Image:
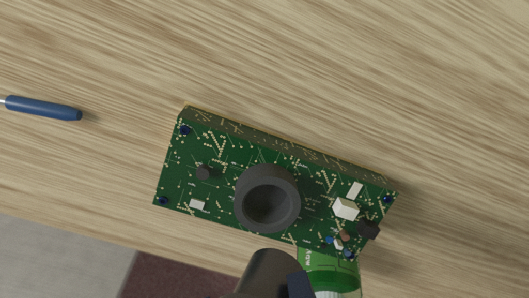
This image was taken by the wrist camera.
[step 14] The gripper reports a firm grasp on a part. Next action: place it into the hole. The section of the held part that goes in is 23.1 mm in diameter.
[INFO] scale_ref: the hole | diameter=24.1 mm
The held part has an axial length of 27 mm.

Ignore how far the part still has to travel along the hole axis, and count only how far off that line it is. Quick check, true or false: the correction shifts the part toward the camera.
True
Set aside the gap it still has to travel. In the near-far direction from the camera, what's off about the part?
It's too far from the camera.
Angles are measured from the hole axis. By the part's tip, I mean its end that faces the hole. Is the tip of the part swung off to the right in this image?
Yes.
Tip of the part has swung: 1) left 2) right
2
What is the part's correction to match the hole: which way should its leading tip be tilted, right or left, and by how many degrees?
Left, 22 degrees
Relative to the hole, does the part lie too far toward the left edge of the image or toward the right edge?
It lies too far toward the right edge.
